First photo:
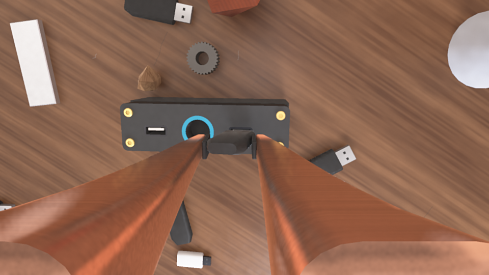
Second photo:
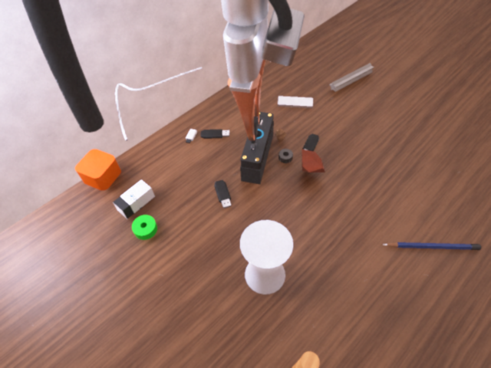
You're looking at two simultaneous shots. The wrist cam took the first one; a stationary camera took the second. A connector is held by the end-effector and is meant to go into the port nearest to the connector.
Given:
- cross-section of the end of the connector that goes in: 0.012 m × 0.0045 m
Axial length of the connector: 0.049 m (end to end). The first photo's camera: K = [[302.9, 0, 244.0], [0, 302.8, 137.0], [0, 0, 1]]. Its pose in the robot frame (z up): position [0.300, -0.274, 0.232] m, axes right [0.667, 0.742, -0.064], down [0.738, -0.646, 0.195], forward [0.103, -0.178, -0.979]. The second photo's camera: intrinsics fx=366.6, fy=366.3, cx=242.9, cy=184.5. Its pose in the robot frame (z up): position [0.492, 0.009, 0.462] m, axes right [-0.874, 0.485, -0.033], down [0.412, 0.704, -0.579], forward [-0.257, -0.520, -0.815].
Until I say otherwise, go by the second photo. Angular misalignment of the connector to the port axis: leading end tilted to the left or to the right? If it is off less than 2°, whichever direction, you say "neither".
Left

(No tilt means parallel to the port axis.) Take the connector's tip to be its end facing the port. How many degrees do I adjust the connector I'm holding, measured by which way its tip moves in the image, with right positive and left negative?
4°

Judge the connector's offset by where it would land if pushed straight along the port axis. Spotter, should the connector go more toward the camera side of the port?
No

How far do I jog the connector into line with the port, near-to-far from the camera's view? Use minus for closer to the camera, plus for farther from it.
+2.0 mm

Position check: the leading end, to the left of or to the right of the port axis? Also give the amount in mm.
0.4 mm left

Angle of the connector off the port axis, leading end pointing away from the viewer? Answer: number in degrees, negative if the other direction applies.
-6

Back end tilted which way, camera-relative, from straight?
Away from the camera.
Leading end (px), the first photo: [243, 133]
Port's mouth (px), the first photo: [240, 132]
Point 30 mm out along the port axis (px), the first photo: [236, 143]
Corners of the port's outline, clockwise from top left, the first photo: [230, 128], [250, 129], [250, 137], [230, 136]
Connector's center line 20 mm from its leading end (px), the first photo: [236, 138]
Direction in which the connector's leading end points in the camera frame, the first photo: [0.19, -0.15, 0.97]
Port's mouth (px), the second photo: [253, 146]
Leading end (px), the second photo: [253, 146]
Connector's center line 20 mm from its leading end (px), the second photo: [253, 135]
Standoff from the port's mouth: 3.1 mm
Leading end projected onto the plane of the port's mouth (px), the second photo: [253, 147]
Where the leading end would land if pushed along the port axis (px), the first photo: [243, 132]

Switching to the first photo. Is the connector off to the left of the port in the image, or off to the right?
It's off to the right.
